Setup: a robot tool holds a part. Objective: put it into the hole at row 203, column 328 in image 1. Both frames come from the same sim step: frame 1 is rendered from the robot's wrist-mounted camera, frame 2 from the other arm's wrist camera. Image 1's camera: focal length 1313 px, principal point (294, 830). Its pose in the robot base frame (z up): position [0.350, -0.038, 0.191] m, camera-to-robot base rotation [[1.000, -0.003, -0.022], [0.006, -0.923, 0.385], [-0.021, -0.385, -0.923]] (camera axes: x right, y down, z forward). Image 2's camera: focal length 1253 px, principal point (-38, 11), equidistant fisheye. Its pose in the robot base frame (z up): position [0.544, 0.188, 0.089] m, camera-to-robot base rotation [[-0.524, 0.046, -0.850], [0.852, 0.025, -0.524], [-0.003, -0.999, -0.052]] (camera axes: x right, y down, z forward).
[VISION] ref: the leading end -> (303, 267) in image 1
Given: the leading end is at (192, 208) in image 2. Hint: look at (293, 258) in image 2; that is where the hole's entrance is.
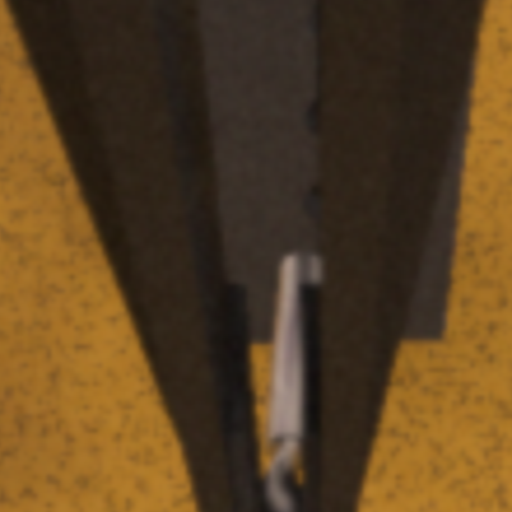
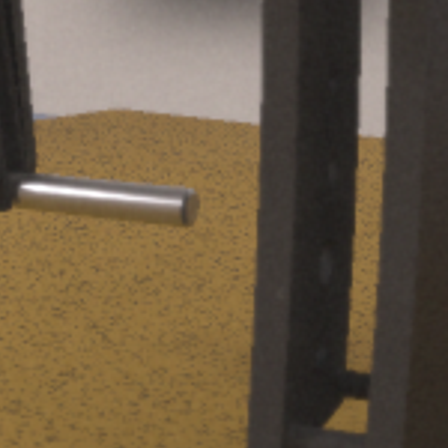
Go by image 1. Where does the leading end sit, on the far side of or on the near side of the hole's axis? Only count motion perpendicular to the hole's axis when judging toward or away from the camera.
Near side
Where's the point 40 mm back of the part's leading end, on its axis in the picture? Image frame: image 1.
(284, 493)
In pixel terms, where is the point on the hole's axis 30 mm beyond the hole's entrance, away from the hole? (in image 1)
(329, 352)
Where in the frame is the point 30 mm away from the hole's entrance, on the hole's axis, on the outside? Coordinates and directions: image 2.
(126, 240)
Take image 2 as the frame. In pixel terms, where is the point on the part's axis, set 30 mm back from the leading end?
(43, 192)
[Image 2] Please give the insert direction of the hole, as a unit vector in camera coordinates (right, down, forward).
[0.85, 0.03, -0.52]
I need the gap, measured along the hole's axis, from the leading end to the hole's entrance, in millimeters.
19.4 mm
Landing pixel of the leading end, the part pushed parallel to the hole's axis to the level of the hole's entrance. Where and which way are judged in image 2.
(301, 218)
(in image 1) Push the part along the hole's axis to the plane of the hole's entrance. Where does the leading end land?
(304, 171)
